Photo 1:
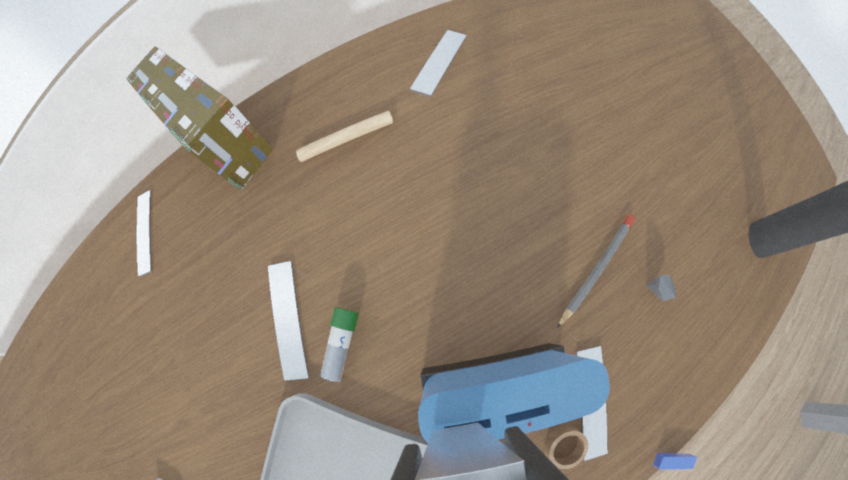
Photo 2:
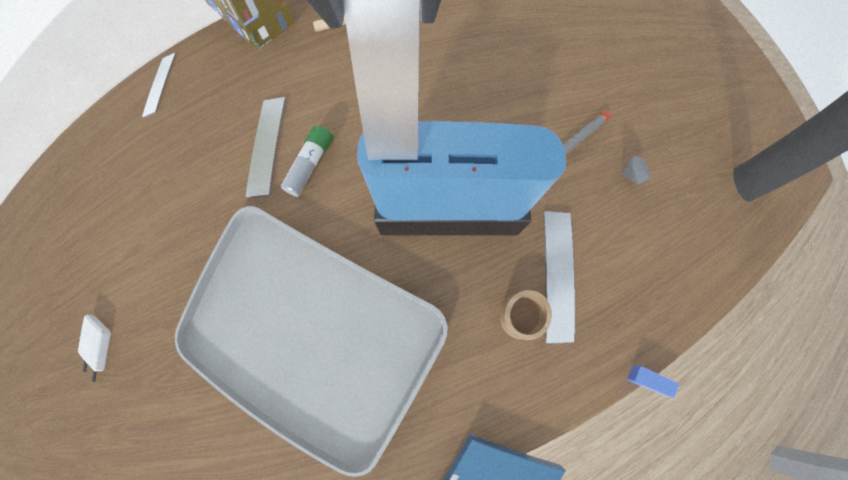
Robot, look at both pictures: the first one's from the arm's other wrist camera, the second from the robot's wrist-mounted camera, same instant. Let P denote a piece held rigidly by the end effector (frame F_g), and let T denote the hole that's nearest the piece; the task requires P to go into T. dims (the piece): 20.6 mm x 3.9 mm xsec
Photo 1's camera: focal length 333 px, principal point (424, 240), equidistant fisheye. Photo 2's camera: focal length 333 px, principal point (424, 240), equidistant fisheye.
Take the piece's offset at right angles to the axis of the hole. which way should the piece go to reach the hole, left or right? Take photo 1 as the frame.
right

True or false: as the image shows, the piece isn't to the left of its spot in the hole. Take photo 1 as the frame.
False

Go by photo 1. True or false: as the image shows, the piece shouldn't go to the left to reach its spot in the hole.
True

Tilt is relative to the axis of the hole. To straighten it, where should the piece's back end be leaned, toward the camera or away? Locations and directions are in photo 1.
It should be leaned away from the camera.
